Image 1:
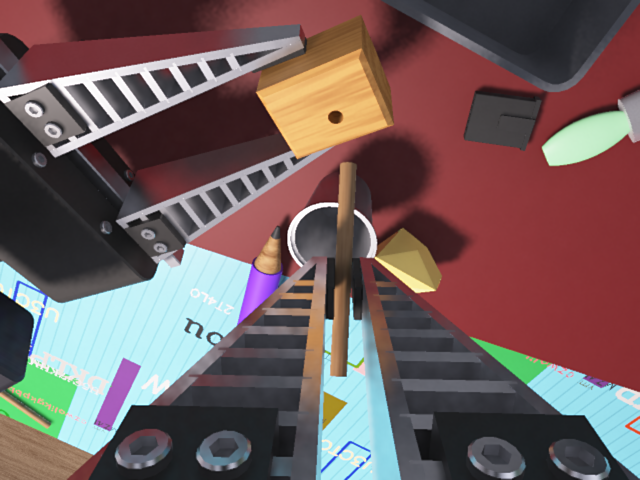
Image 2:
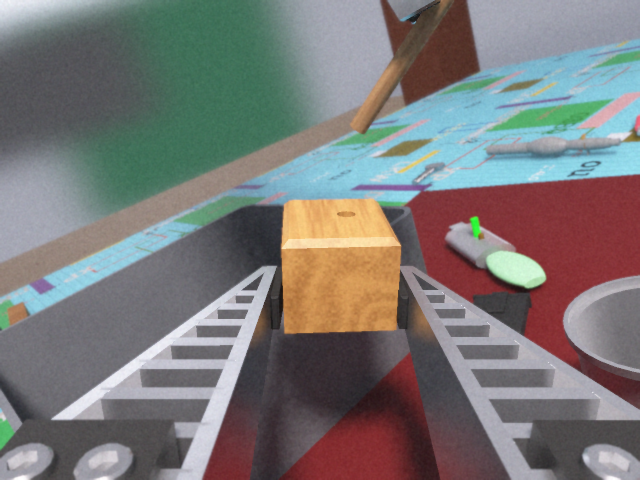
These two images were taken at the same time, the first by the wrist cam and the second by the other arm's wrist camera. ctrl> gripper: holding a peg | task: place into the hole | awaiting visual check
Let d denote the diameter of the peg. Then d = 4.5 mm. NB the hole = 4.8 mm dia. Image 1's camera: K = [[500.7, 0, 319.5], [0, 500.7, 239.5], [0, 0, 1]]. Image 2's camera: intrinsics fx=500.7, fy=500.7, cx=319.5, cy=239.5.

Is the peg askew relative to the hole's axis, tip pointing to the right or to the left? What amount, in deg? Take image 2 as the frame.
left, 31°
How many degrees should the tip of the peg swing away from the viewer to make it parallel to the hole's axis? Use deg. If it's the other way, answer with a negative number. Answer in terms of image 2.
-13
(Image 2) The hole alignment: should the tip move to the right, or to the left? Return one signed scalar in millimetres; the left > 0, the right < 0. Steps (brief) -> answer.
Tip at (357, 128), hole at (346, 214)
Gap along the axis ≈ 21.1 mm
Pushed straight in, it lands at (356, 210)
Its miss has a component of 9.5 px to the right
Scale that way ≈ 3.86 px/mm
Offset = 9.5 / 3.86 = 2.5 mm
Answer: 2.5
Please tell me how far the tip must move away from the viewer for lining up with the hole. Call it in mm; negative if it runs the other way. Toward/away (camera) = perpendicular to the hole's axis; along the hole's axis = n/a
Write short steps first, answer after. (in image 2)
Image 2: tip at (357, 128), hole at (346, 214)
Image 1: tip at (348, 164), hole at (335, 117)
Let g be the gap along the axis, d the offset away from image 2's camera, and s the offset to the right in image 2
s ≈ 2.5 mm
In image 2 it looks 21.1 mm out along the axis: 0.95 g + 0.31 d = 21.1
In image 1 it looks 4.1 mm across the axis (right is positive): 0.94 d + 0.34 s = 4.1
Solving: g = 21.1 mm, d = 3.5 mm
Answer: -3.5
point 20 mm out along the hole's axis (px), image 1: (333, 158)
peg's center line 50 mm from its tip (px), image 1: (339, 350)
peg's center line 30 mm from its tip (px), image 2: (431, 15)
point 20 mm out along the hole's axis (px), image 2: (347, 135)
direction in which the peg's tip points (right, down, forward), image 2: [-0.50, 0.70, 0.51]
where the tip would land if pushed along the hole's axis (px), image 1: (348, 121)
